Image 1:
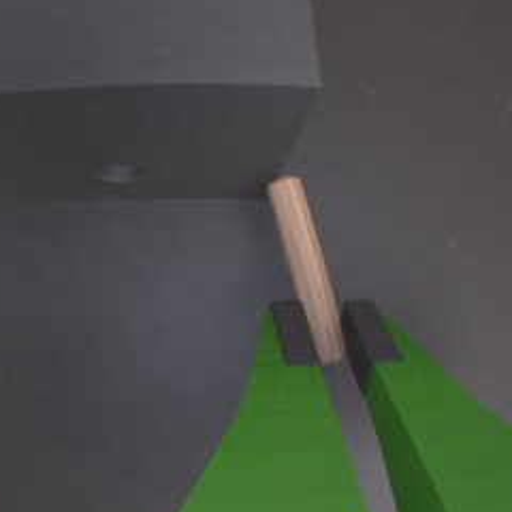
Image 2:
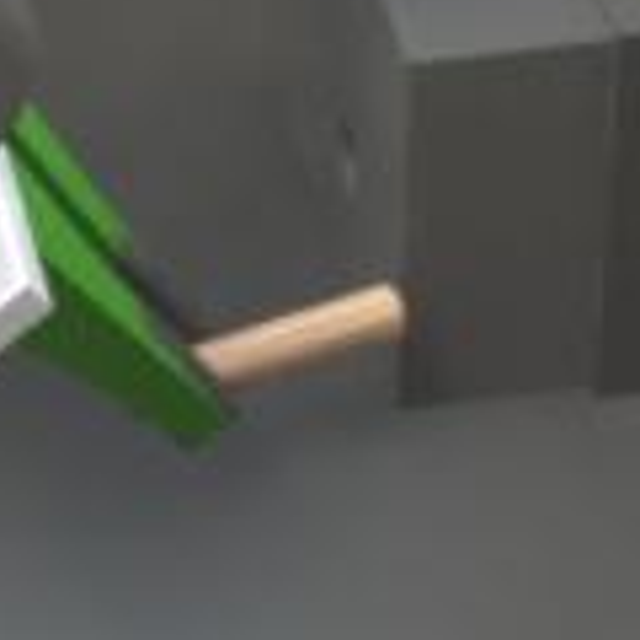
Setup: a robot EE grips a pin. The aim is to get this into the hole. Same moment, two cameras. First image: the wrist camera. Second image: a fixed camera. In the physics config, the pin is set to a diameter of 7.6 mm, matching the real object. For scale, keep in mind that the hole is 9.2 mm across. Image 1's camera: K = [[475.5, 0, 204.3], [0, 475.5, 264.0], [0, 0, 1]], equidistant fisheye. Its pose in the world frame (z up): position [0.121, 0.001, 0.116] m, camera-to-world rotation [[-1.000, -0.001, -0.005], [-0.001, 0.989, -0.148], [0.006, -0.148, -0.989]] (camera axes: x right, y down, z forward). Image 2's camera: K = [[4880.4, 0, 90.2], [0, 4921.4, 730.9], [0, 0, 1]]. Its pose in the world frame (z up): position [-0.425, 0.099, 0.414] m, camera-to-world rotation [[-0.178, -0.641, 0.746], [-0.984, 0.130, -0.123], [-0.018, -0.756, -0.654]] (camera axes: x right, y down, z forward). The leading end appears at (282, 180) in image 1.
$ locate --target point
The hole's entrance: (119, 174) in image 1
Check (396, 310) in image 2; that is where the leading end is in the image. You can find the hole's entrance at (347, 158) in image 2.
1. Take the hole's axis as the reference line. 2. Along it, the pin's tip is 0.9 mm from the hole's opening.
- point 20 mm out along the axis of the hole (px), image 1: (115, 266)
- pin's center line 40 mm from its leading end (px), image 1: (331, 360)
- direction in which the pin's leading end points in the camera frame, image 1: [-0.25, -0.96, 0.11]
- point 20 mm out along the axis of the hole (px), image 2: (209, 174)
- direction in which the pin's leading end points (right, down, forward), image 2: [0.91, -0.31, 0.28]
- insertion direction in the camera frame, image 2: [0.98, -0.13, 0.12]
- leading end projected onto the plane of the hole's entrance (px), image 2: (403, 309)
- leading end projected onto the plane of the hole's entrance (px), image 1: (281, 176)

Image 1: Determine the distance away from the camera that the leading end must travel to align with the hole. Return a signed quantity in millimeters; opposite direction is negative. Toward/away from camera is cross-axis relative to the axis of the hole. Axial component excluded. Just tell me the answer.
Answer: -1.3

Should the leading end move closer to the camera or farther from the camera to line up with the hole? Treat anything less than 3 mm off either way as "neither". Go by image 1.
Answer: neither

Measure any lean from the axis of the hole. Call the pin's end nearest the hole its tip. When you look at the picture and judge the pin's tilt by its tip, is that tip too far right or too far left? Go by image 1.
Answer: The tip is too far left.

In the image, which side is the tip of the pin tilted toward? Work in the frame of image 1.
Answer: Left

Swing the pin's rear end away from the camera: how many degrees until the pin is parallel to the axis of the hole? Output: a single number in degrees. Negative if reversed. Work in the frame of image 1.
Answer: -2

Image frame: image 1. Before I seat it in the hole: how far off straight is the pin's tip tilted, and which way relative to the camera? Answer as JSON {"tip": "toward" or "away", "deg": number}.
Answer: {"tip": "toward", "deg": 2}

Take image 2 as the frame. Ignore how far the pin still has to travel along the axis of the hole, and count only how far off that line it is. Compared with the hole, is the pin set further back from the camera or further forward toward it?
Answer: Further forward

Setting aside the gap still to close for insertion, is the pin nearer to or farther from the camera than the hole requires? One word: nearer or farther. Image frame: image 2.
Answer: nearer

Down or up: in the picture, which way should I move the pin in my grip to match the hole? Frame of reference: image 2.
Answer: up
